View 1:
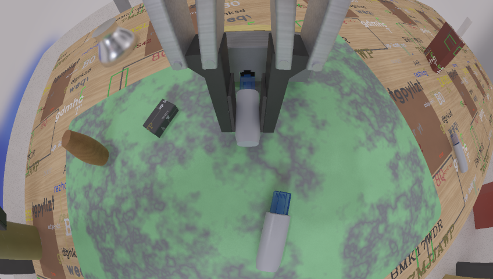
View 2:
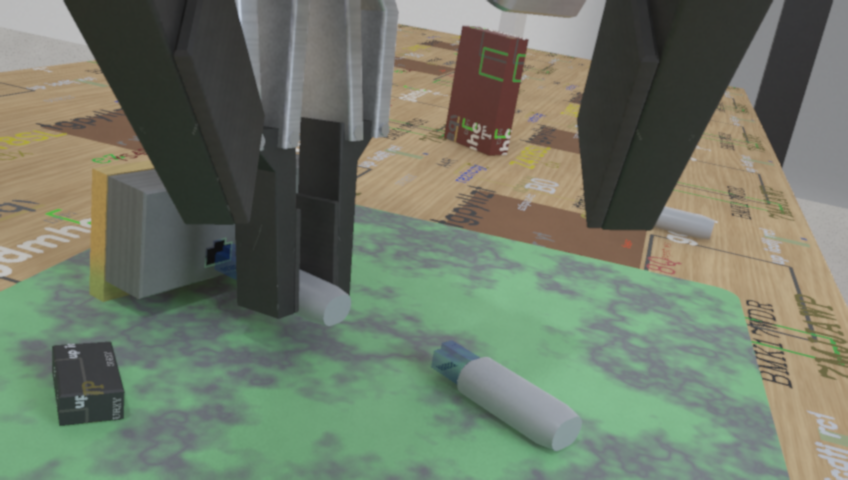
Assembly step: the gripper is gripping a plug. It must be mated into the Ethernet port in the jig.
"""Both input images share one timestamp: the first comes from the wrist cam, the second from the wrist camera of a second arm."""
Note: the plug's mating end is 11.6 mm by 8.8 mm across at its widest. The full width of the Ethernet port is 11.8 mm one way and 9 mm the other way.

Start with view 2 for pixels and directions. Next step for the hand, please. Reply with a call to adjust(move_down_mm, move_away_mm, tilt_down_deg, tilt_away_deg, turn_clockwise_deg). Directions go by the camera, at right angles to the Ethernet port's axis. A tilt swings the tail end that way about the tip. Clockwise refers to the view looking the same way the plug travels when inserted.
adjust(0.0, 0.0, 0, 0, -1)
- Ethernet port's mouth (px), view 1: [247, 74]
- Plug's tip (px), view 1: [247, 78]
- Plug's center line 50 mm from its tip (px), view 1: [247, 136]
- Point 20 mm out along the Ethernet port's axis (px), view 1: [247, 94]
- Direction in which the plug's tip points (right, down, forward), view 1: [-0.01, -0.92, 0.38]
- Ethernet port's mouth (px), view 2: [218, 254]
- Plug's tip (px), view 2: [226, 258]
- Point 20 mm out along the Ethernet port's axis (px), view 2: [255, 271]
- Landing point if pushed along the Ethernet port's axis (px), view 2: [218, 254]
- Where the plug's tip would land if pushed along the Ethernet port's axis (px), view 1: [247, 74]
